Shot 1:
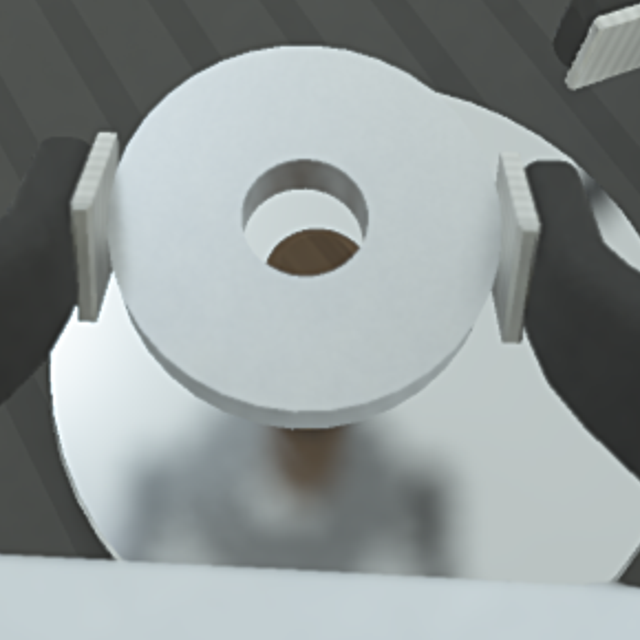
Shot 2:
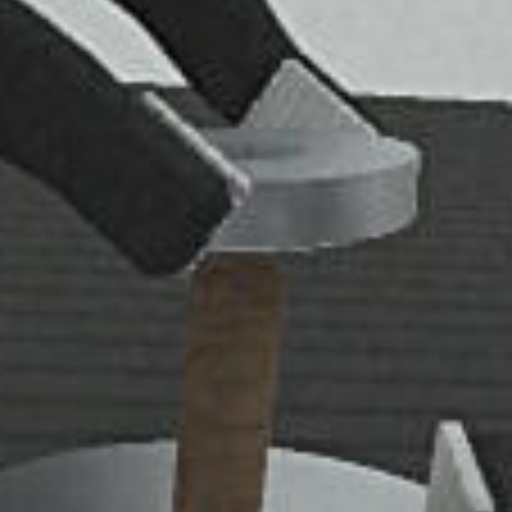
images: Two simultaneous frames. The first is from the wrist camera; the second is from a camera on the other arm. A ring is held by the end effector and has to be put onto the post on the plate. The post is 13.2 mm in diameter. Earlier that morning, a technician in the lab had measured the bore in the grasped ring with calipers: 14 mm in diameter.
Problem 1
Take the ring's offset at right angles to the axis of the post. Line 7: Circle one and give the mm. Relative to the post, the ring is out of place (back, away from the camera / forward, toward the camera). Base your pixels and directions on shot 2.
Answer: Back, away from the camera, 2 mm
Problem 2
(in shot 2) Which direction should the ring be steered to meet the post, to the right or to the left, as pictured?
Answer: It should be steered to the left.
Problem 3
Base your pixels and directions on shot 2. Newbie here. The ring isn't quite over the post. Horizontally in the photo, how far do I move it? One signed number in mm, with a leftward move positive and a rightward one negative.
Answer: +1 mm
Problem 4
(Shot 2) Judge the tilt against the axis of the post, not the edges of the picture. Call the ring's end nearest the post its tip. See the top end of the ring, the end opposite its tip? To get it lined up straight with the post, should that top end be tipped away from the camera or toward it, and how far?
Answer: Toward the camera, 2 degrees.
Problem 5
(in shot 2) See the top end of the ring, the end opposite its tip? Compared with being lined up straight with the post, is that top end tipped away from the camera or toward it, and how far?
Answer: Away from the camera, 2 degrees.
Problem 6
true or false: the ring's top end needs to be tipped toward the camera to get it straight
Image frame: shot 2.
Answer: true
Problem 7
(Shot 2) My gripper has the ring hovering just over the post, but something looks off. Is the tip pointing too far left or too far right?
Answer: Too far right.
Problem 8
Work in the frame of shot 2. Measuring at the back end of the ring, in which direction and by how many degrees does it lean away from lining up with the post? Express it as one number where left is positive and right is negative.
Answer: +5°
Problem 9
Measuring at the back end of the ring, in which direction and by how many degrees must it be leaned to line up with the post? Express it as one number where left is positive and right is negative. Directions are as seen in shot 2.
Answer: -5°
